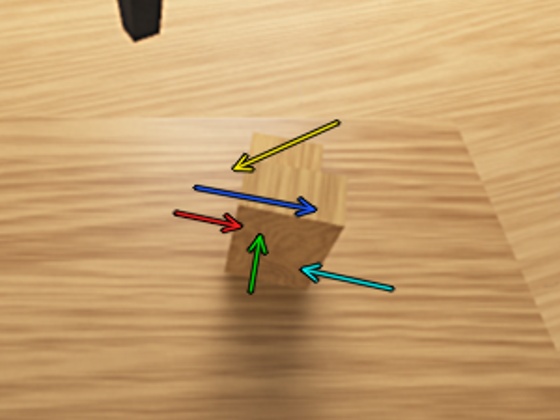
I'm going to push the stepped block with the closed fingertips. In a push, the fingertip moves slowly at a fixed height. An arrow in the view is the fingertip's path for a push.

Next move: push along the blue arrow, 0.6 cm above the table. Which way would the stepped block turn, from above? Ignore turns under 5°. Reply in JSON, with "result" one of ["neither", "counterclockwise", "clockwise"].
{"result": "clockwise"}
